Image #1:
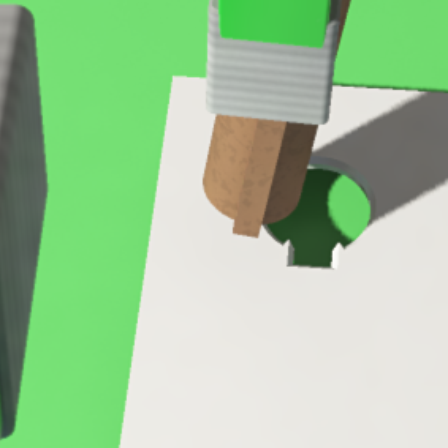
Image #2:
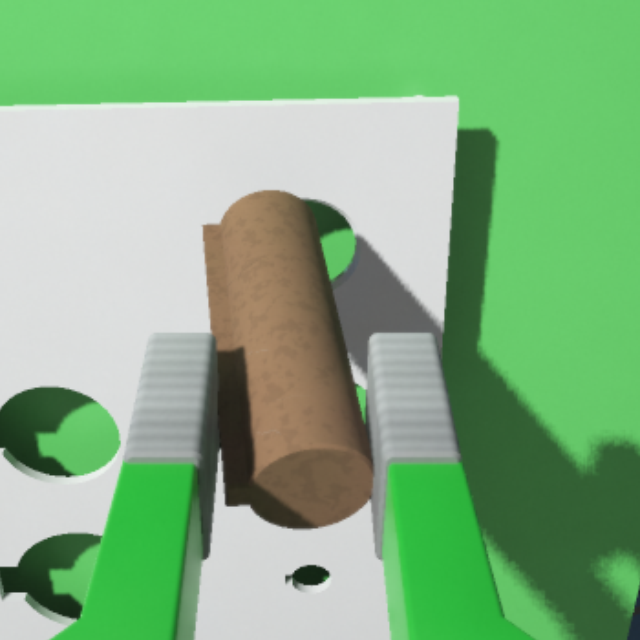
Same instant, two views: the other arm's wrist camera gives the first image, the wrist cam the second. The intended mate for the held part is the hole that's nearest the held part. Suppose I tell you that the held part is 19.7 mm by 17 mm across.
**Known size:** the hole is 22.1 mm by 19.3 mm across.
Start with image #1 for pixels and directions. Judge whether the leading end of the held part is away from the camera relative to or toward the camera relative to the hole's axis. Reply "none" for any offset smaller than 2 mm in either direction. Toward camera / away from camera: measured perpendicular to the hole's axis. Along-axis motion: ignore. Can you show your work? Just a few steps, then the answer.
Image #1: tip at (251, 188), hole at (316, 204)
Image #2: tip at (267, 229), hole at (305, 249)
Let g be the gap along the axis, d the offset away from image #1's camera, and s the offset to the right in image #1
s ≈ -11.5 mm
In image #1 it looks 2.4 mm out along the axis: 0.57 g + 0.82 d + 0.02 s = 2.4
In image #2 it looks -6.4 mm across the axis (right is positive): 1.0 d + 0.06 s = -6.4
Solving: g = 12.8 mm, d = -5.7 mm
Final answer: toward

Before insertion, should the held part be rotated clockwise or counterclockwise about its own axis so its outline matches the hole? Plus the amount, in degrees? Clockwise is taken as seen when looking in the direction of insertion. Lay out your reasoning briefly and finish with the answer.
Across its tip, its midline runs from (205, 179) to (296, 196)
Matched to the hole, that would run from (205, 180) to (297, 195)
So it's rolled about 1° clockwise
Final answer: counterclockwise, 1°

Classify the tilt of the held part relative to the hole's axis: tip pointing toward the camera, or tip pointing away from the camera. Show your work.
If it were straight, the held part would be seen about 35° from end-on
It's seen about 42° from end-on
Its back end leans 42 - 35 = 7° away from the camera, so its tip points toward the camera
Final answer: toward

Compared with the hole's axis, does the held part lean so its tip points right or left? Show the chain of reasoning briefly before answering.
Tip at (251, 188)
10 mm back along its center line: (260, 148)
If it were straight, that would be at (250, 153)
The difference has a component of 9.3 px right
At about 5.95 px/mm, that's 9.3 / 5.95 = 1.6 mm
Its back end leans asin(1.6 / 10) = 9° that way, so its tip points left
Final answer: left

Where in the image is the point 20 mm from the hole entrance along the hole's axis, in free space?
(318, 137)

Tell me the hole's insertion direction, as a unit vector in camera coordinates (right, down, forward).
[0.00, 0.69, 0.73]

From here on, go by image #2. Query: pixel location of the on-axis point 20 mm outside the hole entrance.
(306, 304)

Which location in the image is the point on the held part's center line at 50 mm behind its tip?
(305, 448)

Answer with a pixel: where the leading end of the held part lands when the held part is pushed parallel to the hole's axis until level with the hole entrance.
(269, 197)

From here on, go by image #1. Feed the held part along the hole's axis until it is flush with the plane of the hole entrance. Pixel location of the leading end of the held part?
(251, 230)

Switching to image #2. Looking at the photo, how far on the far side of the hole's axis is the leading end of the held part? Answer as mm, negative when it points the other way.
-10.9

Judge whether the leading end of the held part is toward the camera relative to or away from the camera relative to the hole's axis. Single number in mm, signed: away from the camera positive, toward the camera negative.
-10.9
